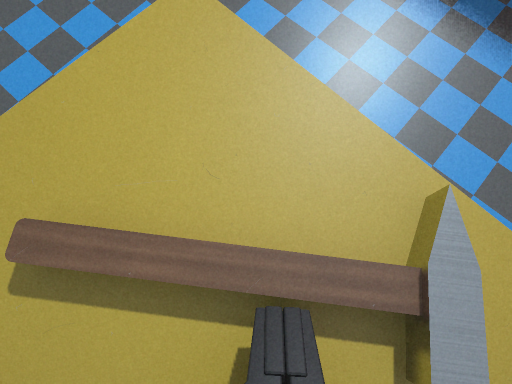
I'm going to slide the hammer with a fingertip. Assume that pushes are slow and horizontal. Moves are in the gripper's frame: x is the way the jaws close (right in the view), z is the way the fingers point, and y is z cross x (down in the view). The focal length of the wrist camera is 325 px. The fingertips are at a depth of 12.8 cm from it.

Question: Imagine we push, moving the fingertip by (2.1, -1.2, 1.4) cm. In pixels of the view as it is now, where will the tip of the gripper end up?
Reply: (333, 280)

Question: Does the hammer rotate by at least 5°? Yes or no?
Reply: Yes

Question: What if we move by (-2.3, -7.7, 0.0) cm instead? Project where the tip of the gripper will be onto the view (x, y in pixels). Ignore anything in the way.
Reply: (214, 140)
